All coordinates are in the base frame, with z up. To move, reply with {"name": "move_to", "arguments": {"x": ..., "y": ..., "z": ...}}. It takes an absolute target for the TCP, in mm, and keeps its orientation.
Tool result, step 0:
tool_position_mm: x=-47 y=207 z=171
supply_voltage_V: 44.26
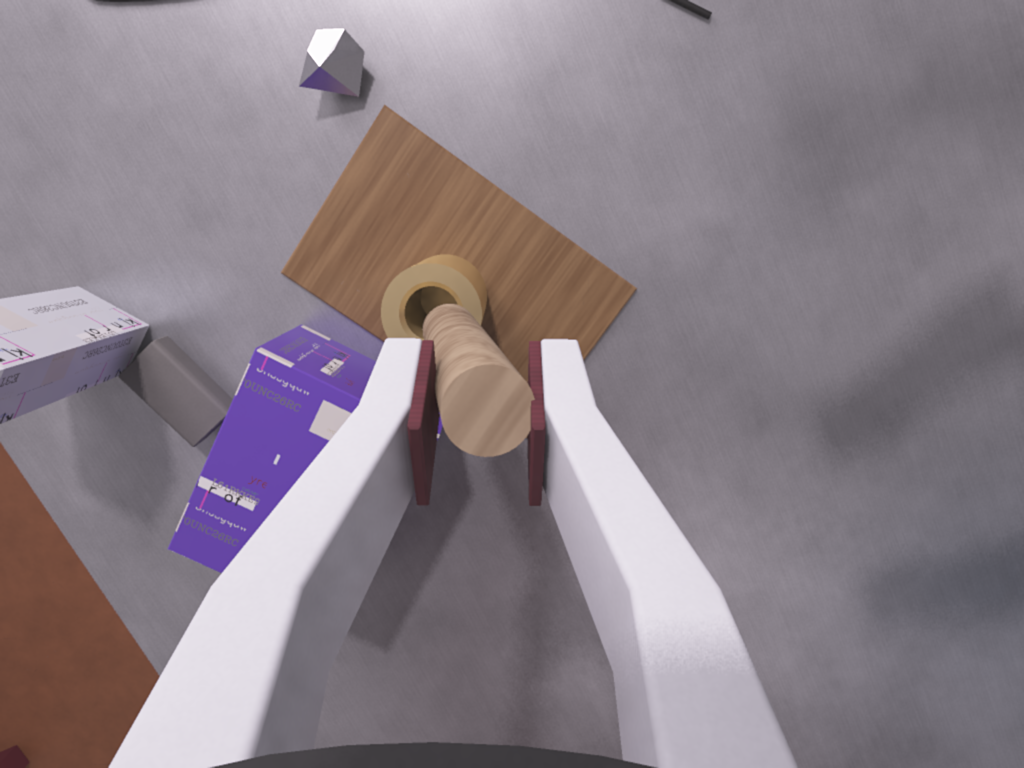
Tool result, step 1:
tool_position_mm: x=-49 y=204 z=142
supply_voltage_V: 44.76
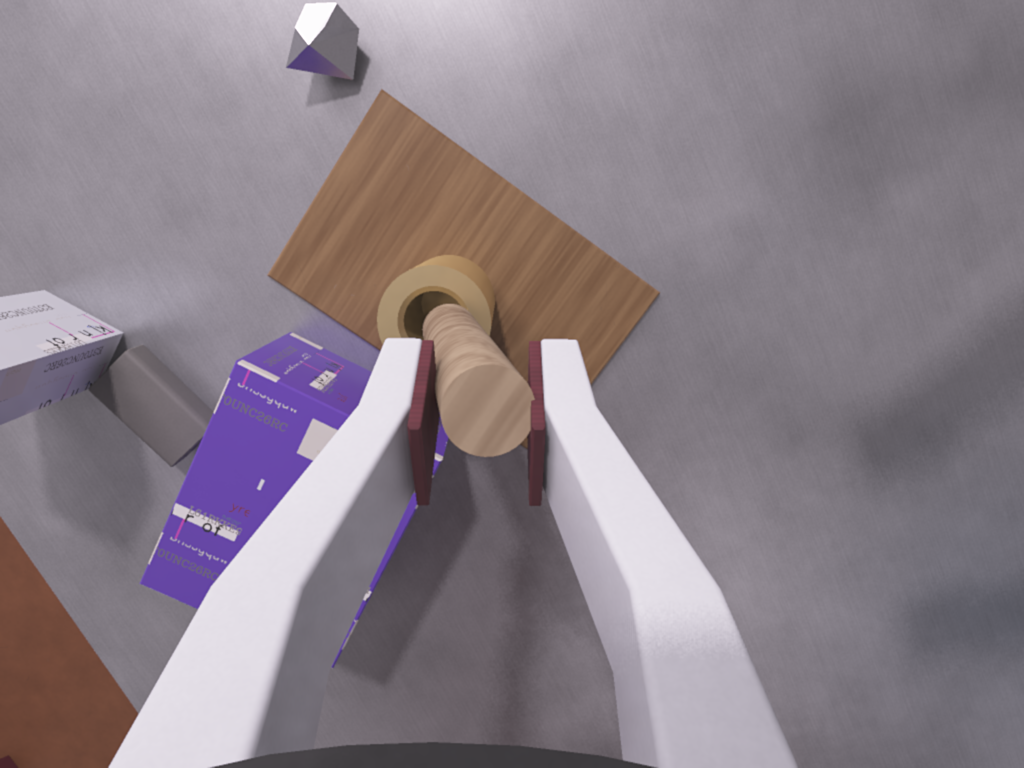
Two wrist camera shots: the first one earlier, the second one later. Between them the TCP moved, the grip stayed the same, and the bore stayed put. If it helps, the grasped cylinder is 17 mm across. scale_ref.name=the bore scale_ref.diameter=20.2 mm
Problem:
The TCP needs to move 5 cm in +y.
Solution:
{"name": "move_to", "arguments": {"x": -49, "y": 254, "z": 142}}
